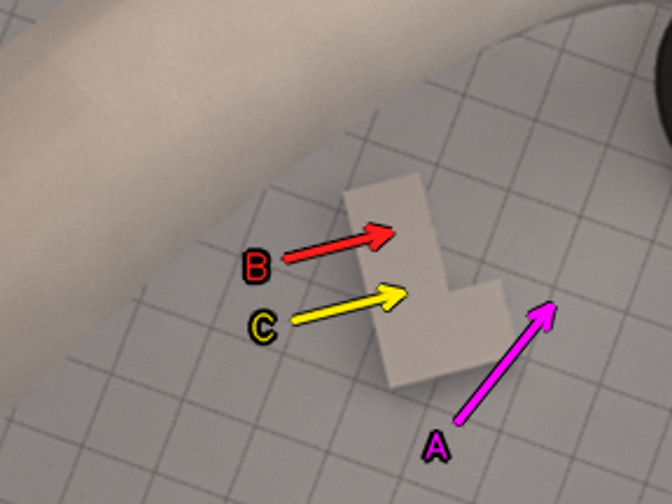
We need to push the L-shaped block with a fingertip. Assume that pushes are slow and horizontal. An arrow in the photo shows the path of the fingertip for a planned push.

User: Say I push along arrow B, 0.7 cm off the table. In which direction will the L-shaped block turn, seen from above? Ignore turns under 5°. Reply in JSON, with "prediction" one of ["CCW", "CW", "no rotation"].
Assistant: {"prediction": "CW"}
